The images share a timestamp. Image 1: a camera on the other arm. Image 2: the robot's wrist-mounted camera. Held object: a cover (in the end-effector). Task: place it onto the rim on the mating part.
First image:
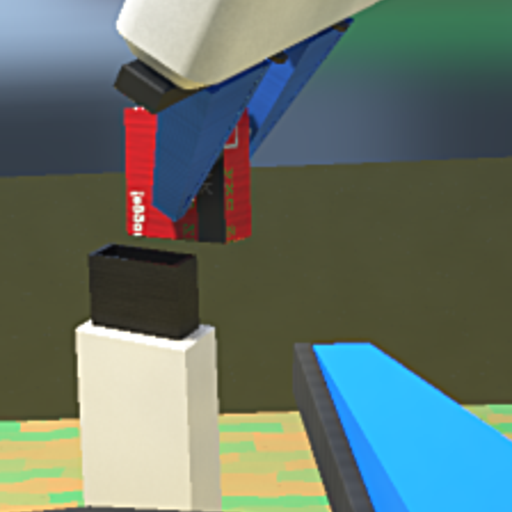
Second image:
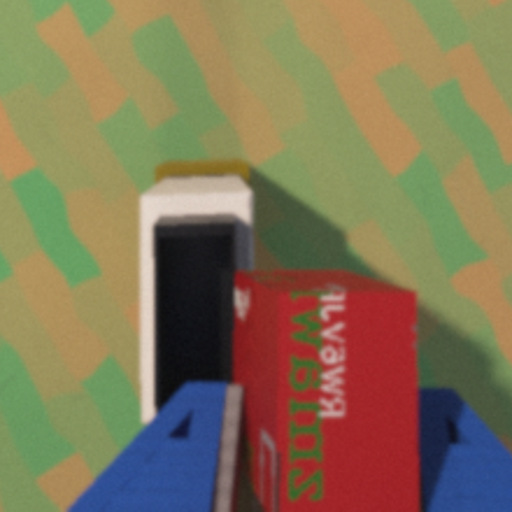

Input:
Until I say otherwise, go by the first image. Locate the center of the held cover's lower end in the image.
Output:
(189, 235)

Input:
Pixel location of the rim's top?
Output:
(142, 254)

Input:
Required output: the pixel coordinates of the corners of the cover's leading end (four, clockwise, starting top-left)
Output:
(127, 235), (155, 227), (251, 236), (225, 244)

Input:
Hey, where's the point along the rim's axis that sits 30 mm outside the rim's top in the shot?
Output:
(136, 135)

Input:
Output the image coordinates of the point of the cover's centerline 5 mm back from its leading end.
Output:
(188, 215)

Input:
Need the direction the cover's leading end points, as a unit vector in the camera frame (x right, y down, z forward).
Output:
[0.02, 1.00, -0.04]

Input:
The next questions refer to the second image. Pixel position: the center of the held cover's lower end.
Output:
(288, 391)

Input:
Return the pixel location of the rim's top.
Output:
(195, 327)

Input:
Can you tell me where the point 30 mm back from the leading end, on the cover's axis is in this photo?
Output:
(343, 445)

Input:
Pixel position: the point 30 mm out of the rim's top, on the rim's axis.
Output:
(191, 378)

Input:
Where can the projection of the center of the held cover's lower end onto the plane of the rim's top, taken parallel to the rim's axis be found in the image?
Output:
(286, 386)

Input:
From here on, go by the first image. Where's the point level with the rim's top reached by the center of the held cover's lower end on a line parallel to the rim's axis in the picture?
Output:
(189, 246)

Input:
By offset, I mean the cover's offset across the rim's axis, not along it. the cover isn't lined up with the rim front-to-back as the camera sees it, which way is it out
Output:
back, away from the camera

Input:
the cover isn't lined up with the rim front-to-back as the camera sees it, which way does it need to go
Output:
forward, toward the camera

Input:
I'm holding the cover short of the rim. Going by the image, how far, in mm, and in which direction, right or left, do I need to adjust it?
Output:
11.9 mm, left

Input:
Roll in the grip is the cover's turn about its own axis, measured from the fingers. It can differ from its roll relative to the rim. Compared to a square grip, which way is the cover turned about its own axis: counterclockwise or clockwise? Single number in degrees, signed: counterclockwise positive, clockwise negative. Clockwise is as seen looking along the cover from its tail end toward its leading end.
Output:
+1

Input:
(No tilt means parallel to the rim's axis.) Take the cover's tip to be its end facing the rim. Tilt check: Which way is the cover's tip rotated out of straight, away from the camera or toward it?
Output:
The tip is rotated 7° toward the camera.

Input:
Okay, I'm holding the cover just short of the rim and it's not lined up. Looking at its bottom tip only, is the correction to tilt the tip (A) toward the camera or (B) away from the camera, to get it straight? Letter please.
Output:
B

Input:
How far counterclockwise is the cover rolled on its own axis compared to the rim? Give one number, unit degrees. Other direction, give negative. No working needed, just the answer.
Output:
-3

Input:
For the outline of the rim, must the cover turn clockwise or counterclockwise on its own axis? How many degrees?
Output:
Counterclockwise, 3 degrees

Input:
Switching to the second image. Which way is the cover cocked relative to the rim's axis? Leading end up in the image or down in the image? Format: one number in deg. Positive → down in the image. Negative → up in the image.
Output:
+3

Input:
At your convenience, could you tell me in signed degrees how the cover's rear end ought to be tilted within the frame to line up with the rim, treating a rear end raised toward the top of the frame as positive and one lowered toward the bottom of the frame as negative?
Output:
-3°

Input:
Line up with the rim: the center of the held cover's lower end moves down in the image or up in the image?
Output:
Up

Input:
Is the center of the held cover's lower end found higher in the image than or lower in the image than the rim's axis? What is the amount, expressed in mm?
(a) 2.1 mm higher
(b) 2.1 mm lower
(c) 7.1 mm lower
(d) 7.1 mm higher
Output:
c
